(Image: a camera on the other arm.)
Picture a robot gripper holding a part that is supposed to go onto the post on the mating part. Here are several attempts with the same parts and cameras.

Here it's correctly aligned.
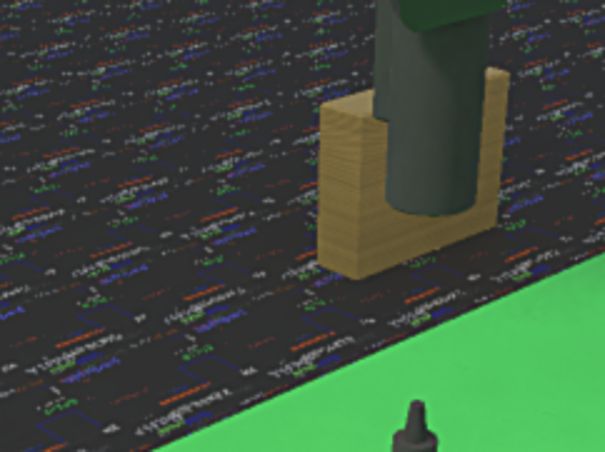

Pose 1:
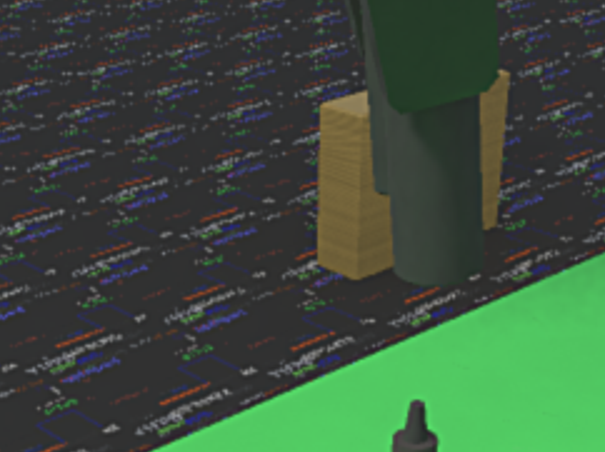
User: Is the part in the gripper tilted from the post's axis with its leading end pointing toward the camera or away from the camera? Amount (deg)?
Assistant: away, 2 deg
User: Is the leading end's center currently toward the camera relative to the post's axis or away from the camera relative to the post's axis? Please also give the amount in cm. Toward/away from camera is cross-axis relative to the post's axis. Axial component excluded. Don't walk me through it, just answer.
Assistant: toward, 0.12 cm
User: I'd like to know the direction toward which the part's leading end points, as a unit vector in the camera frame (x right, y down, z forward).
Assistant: [0.12, 0.84, 0.52]

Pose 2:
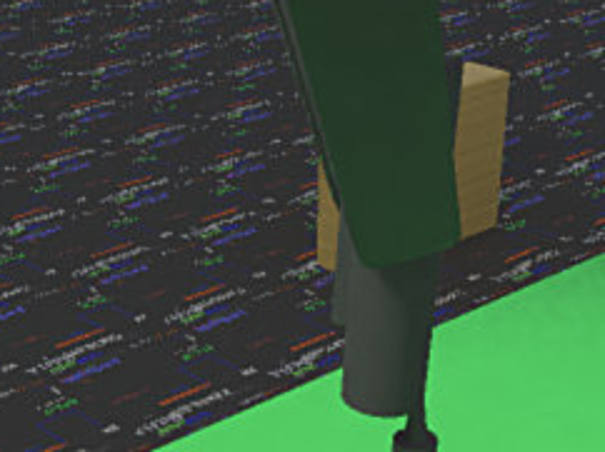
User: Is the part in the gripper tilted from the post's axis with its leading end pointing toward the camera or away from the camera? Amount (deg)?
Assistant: toward, 1 deg
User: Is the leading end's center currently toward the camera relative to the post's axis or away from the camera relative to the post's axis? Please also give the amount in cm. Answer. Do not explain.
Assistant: toward, 0.08 cm
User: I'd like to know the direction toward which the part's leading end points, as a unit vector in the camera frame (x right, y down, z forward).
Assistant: [-0.03, 0.86, 0.51]

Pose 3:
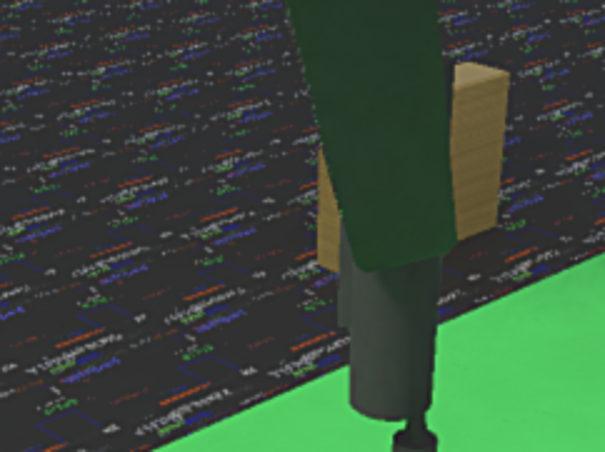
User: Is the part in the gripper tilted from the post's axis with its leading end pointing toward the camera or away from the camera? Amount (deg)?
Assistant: 0 deg
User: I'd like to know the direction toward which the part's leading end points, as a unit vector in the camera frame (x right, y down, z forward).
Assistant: [0.02, 0.86, 0.52]

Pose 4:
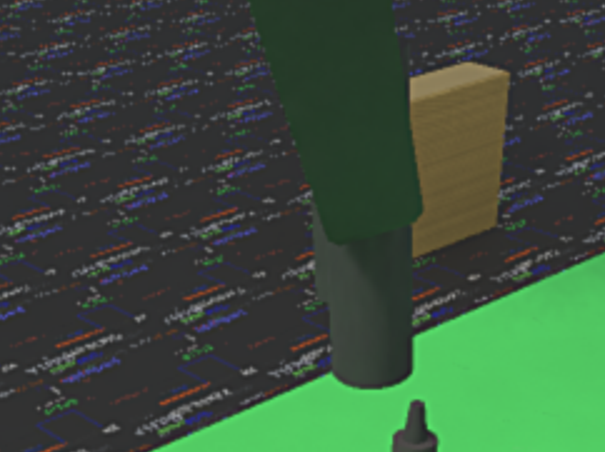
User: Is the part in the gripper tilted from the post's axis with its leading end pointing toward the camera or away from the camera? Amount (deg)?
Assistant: away, 1 deg
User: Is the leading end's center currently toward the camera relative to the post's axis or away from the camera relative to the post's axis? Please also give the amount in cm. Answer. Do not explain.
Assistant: away, 0.61 cm
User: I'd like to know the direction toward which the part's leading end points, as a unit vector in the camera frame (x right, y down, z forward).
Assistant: [0.08, 0.85, 0.52]

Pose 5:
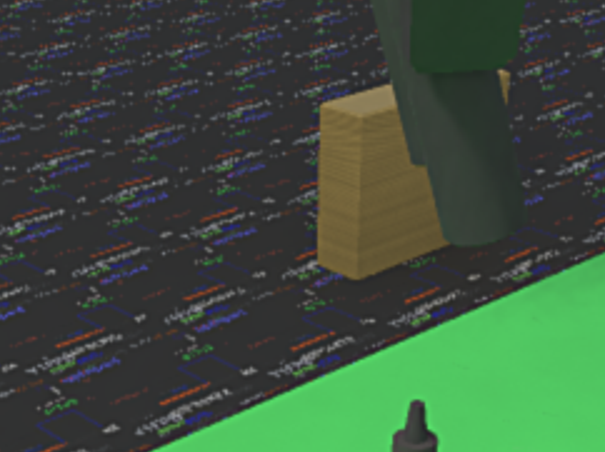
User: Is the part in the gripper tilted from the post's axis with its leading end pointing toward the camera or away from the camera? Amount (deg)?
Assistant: away, 4 deg
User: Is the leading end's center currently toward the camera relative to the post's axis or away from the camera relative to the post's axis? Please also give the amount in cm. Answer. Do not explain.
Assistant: away, 0.71 cm
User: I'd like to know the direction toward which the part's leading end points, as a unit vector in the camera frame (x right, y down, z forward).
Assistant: [0.30, 0.81, 0.51]

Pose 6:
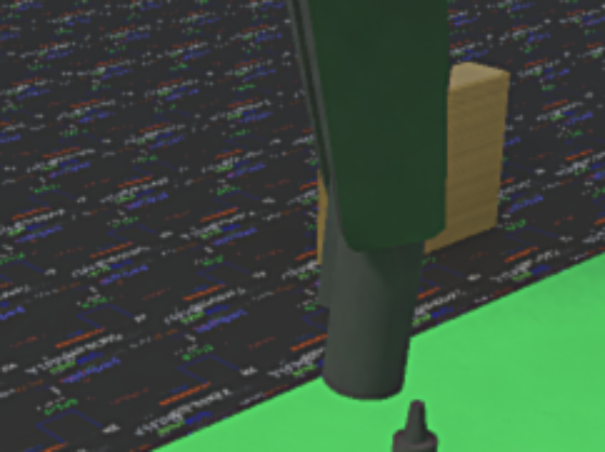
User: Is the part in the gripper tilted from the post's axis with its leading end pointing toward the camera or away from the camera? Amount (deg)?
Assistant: 0 deg
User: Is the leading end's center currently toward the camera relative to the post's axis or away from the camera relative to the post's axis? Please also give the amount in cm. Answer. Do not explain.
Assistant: away, 0.38 cm
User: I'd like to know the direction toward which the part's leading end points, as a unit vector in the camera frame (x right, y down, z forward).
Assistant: [-0.07, 0.85, 0.52]

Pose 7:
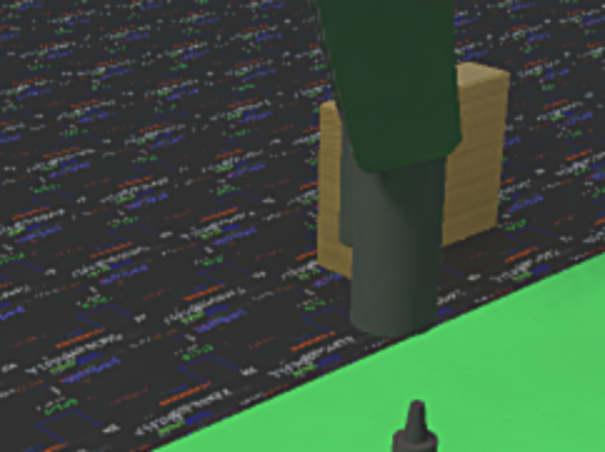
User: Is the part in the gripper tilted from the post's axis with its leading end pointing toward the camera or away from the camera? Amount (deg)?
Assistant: toward, 2 deg
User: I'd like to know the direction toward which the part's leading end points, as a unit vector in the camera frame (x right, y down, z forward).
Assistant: [0.02, 0.87, 0.49]
